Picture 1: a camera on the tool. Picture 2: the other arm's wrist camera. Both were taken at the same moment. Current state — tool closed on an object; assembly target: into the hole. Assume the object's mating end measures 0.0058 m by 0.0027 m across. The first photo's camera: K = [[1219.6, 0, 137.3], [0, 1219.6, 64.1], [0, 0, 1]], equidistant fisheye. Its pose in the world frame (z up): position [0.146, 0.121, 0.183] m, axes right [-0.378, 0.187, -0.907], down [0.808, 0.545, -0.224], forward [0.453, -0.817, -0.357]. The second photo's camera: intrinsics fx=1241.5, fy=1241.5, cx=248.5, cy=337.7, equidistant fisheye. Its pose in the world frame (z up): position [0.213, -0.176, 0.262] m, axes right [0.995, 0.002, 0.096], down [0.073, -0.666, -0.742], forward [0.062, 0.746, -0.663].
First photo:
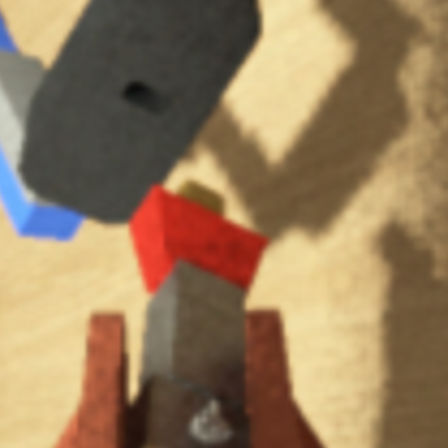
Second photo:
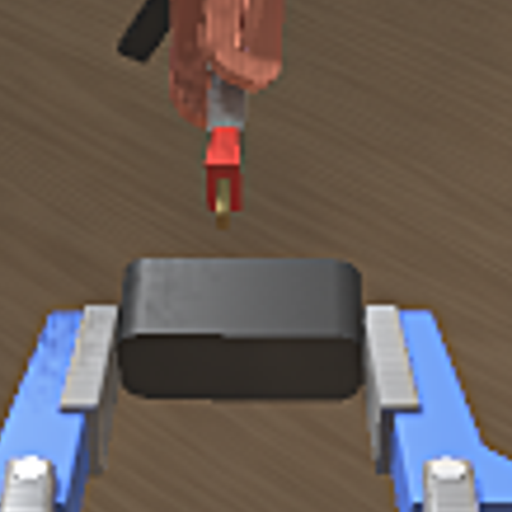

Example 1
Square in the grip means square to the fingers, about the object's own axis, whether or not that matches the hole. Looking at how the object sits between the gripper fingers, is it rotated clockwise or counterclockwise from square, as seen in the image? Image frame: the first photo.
Clockwise

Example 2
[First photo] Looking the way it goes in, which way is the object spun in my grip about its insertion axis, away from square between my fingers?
Clockwise

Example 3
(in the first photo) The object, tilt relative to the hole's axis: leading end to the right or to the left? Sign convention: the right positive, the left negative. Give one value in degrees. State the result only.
3

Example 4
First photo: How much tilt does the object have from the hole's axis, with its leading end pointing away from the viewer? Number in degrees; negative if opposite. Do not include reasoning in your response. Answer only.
1

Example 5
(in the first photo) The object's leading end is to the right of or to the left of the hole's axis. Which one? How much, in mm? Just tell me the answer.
right, 6.6 mm

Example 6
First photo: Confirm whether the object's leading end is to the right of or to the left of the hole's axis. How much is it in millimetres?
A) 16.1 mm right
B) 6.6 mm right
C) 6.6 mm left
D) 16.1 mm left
B
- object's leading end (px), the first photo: [201, 193]
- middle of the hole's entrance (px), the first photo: [147, 98]
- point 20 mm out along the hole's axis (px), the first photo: [145, 183]
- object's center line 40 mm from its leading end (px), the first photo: [188, 432]
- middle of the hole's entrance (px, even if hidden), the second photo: [235, 296]
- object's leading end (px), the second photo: [222, 221]
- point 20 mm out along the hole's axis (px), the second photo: [239, 210]
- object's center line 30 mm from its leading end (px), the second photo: [228, 105]
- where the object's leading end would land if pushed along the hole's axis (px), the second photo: [217, 315]
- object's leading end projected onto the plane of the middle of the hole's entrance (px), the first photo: [196, 97]
